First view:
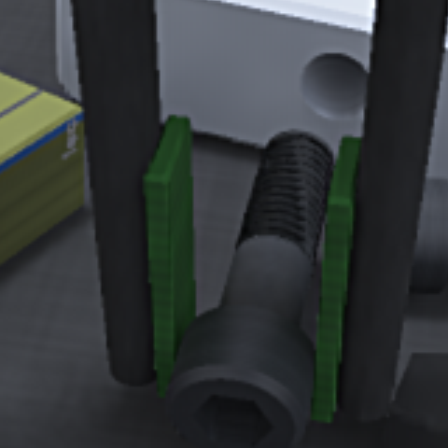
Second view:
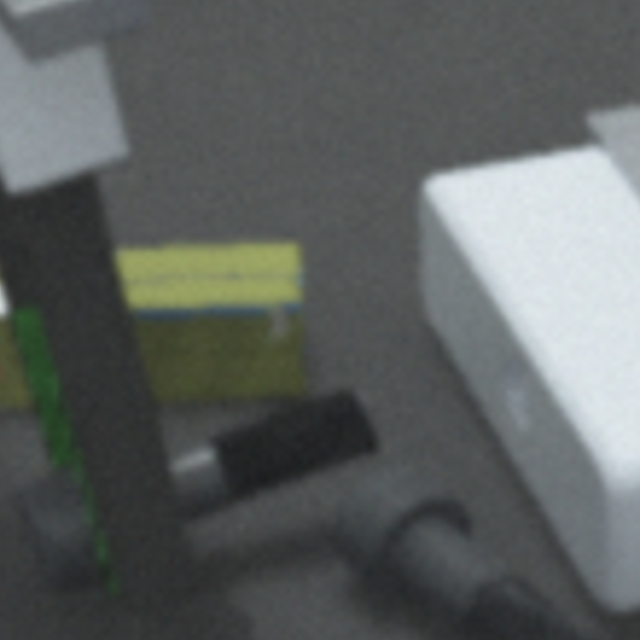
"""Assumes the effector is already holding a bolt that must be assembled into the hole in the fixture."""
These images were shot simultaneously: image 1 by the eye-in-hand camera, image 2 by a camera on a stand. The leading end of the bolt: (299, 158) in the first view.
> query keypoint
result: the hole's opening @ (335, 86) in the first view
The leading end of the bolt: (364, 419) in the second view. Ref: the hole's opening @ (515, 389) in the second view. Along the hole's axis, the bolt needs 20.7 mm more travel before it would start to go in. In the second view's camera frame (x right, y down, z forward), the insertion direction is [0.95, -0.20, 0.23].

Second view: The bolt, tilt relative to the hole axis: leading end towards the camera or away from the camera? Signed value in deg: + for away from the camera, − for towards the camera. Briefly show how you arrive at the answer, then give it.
If it were straight, the bolt would be seen about 78° from end-on
It's seen about 77° from end-on
Its tail end leans 78 - 77 = 1° towards the camera, so its leading end points away from the camera
Answer: 1
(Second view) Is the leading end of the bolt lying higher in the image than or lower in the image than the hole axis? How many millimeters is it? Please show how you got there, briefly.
Leading end at (364, 419), hole at (515, 389)
Gap along the axis ≈ 20.7 mm
Pushed straight in, it lands at (514, 389)
Its miss has a component of 0.3 px up in the image
Scale that way ≈ 7.57 px/mm
Offset = 0.3 / 7.57 = 0.0 mm
Answer: 0.0 mm
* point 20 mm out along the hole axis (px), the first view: (302, 156)
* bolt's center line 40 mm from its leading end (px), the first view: (242, 381)
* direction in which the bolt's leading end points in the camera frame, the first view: [0.20, -0.72, 0.66]
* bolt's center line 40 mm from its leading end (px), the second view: (76, 524)
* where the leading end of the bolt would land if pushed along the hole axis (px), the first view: (334, 87)
